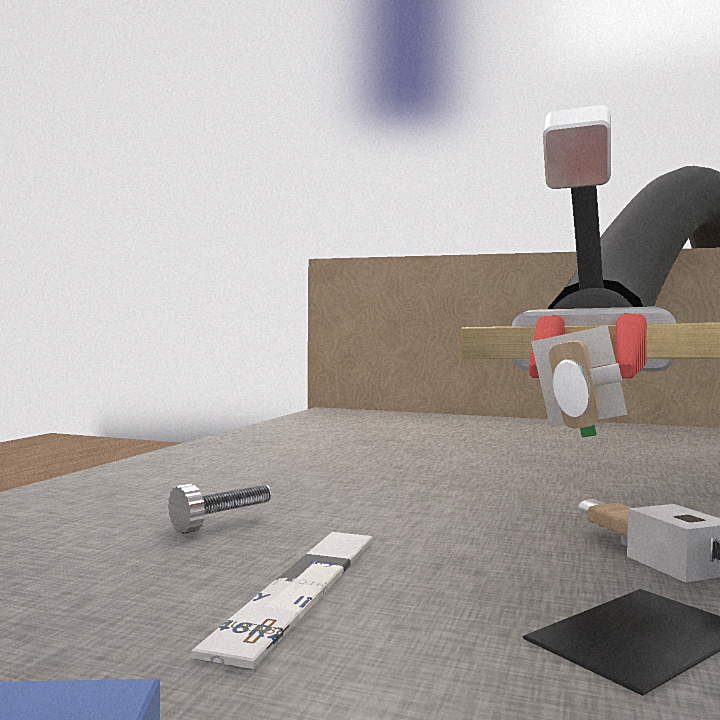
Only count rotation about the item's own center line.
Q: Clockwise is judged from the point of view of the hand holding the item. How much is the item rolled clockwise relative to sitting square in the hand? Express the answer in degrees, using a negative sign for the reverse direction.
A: 12

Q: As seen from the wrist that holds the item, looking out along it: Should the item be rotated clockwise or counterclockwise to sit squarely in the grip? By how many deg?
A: Counterclockwise, 12°
